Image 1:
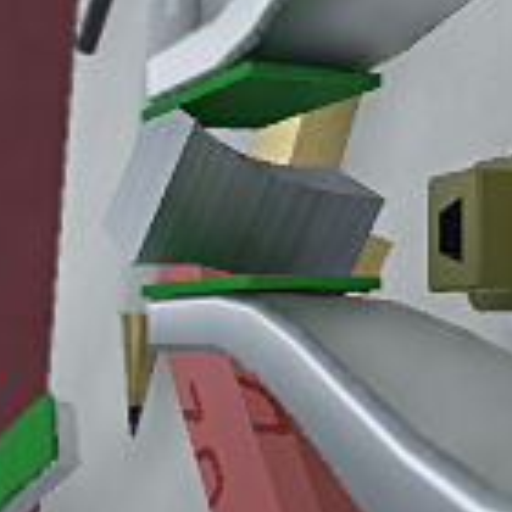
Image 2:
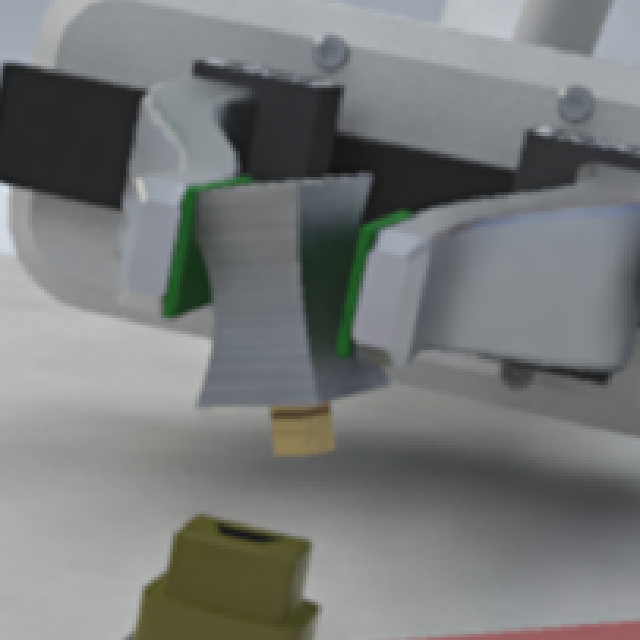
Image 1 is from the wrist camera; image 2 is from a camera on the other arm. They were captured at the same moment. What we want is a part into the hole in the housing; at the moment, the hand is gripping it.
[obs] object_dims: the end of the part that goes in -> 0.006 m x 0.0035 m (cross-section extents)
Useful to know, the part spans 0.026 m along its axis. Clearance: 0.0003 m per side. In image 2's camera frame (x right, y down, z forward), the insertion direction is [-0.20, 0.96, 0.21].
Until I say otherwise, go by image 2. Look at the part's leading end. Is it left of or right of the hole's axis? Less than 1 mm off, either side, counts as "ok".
right

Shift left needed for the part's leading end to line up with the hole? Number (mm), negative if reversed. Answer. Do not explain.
4

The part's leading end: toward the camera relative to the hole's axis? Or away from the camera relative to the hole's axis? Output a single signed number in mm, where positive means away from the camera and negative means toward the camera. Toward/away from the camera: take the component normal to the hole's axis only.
-1

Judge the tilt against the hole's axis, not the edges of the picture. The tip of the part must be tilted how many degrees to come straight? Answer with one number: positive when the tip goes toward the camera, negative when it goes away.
-4°

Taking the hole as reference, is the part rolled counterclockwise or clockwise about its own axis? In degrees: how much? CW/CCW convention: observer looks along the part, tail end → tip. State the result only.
clockwise, 21°

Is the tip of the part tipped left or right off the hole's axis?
right

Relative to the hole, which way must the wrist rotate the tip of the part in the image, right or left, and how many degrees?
Left, 17 degrees
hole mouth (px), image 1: (451, 231)
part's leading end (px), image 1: (374, 264)
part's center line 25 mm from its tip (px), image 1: (154, 179)
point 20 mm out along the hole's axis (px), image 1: (278, 224)
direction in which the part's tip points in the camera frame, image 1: [0.87, 0.29, 0.39]
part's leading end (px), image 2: (299, 453)
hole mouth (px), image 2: (245, 535)
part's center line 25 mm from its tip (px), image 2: (274, 194)
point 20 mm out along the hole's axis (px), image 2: (284, 336)
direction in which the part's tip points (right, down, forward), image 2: [0.09, 0.98, 0.15]
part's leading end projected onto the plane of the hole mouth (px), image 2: (281, 543)
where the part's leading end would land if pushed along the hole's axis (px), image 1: (451, 267)
